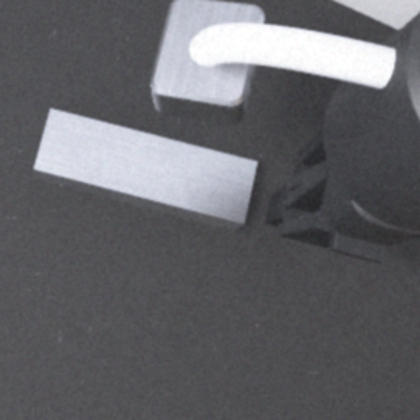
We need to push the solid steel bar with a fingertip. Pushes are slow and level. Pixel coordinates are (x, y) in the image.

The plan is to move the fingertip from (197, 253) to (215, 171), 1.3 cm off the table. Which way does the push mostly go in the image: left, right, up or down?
up

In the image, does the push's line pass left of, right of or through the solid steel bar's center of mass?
Right of it

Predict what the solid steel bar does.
It slides, and turns counterclockwise by about 30° (seen from above).
